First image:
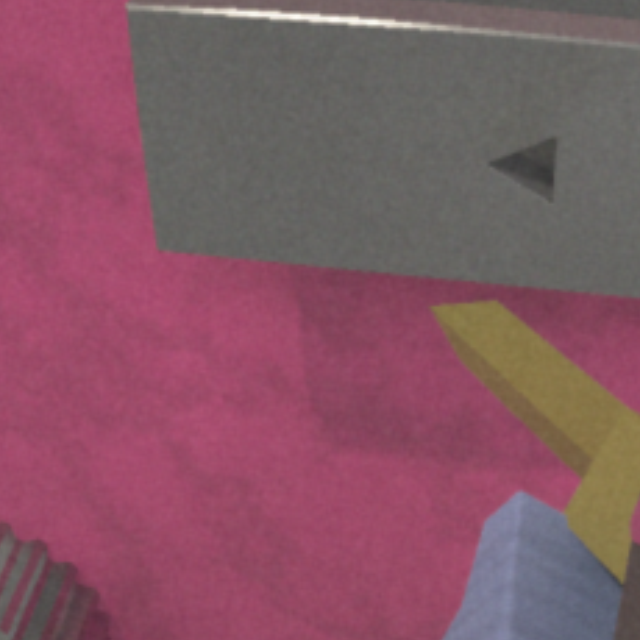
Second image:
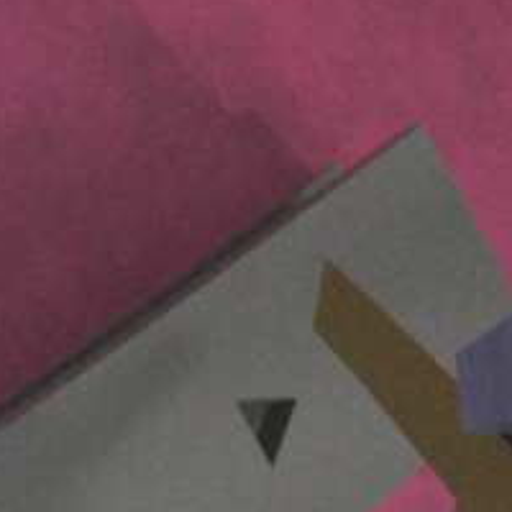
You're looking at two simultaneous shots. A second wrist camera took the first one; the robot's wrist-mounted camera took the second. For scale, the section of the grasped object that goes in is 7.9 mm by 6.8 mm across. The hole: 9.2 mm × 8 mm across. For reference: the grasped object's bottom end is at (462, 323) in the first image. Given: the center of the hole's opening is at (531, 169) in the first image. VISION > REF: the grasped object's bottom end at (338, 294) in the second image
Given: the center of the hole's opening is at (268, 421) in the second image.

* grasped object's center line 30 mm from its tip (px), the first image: (579, 429)
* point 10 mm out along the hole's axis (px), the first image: (522, 217)
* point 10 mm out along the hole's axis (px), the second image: (316, 412)
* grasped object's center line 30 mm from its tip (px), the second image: (458, 419)
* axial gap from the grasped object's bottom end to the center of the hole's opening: 17 mm
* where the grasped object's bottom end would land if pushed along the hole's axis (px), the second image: (255, 322)
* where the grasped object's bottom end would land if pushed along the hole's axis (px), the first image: (482, 235)
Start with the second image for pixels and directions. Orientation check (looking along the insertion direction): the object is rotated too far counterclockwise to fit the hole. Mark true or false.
False
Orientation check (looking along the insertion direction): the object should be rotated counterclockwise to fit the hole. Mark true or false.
True
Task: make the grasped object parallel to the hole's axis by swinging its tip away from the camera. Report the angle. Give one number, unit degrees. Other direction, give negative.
-22
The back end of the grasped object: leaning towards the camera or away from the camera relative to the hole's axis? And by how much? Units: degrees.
towards, 22°
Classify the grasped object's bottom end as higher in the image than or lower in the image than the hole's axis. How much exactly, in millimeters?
higher, 11 mm
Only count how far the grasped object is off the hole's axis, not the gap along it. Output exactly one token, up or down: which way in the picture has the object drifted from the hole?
up
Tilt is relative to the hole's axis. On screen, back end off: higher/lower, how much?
Lower, 27°
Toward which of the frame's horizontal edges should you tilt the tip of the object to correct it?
Toward the bottom edge
